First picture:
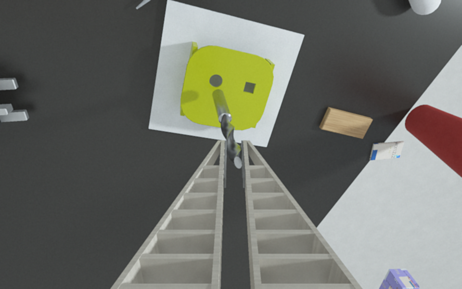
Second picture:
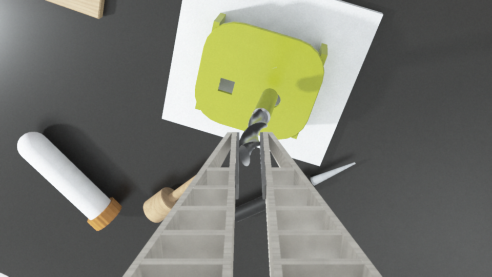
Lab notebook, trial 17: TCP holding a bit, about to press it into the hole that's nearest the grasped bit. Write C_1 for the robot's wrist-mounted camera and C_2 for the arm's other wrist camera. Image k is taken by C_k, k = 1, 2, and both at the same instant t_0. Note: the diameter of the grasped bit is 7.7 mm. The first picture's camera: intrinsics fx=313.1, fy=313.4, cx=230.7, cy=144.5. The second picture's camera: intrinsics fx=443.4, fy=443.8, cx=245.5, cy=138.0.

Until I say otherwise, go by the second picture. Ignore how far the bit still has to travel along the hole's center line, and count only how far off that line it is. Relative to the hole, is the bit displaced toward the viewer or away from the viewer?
Toward the viewer
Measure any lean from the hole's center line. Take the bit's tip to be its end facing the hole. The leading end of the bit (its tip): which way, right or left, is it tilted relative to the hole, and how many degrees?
Right, 3°
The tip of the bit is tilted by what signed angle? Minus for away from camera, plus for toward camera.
-8°
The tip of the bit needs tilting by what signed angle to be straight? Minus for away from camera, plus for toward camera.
+8°
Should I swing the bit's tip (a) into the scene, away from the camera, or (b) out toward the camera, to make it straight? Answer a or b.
b
